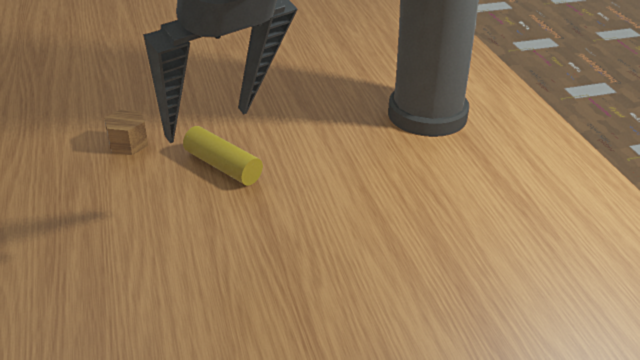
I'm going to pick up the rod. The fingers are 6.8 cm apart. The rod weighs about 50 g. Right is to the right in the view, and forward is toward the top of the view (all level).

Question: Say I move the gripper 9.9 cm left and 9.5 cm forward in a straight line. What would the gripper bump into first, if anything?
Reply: Nothing
